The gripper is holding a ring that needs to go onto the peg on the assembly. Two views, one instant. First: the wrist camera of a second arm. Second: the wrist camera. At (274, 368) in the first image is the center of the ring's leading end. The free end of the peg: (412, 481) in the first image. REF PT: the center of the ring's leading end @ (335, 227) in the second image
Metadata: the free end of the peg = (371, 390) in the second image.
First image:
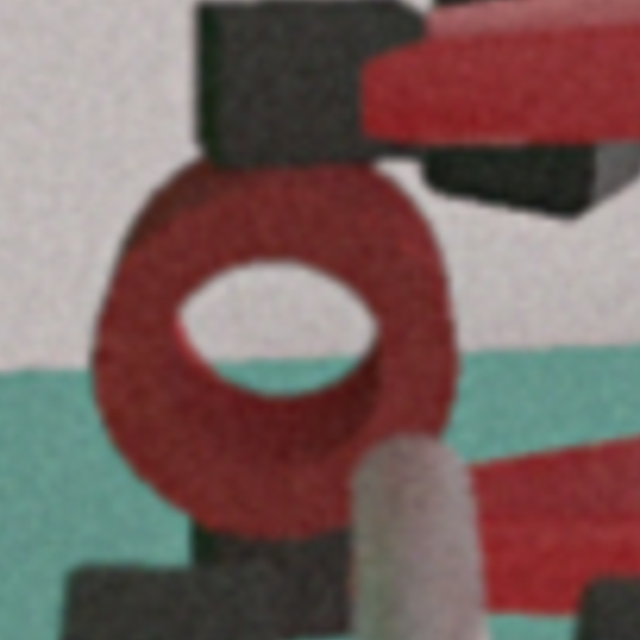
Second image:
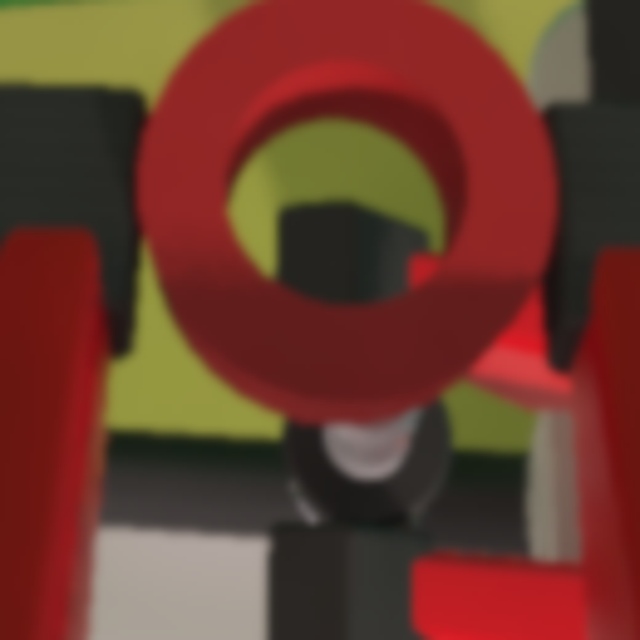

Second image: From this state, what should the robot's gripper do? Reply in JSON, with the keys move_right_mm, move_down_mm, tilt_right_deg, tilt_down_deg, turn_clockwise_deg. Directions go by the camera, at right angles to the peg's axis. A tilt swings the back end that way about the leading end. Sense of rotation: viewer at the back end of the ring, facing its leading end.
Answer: {"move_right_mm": 2.1, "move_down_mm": 8.7, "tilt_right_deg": -3, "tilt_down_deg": 0, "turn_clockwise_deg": 0}
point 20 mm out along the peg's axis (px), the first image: (404, 349)
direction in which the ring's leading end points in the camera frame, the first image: [-0.01, 0.27, -0.96]
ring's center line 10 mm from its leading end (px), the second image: (343, 193)
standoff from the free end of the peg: 10.6 mm
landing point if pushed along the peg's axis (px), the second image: (336, 258)
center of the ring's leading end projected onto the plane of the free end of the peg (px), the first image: (268, 441)
